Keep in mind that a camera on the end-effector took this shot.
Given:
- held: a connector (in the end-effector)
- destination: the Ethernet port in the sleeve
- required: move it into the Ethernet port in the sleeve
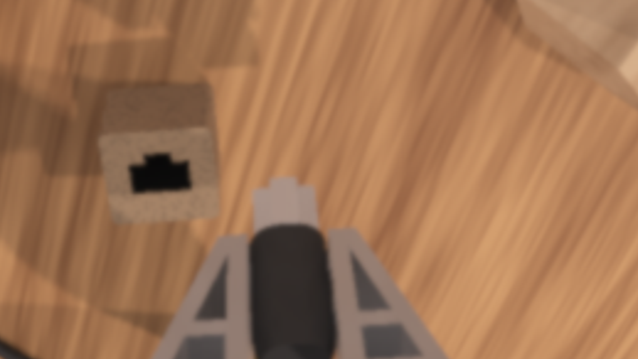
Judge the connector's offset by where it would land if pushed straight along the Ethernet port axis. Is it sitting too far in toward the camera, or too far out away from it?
Too far in toward the camera
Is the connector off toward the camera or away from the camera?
toward the camera
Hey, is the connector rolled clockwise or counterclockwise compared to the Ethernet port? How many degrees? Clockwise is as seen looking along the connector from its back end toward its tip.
0°
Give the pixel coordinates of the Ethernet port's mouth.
(160,177)
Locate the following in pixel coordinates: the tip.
(284,200)
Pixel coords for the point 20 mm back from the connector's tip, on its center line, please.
(288,265)
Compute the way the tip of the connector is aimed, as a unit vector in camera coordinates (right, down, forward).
[-0.03, -0.63, 0.77]
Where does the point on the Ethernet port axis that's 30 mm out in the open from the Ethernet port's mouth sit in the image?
(151,270)
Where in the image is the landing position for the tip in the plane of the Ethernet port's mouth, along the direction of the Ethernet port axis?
(282,170)
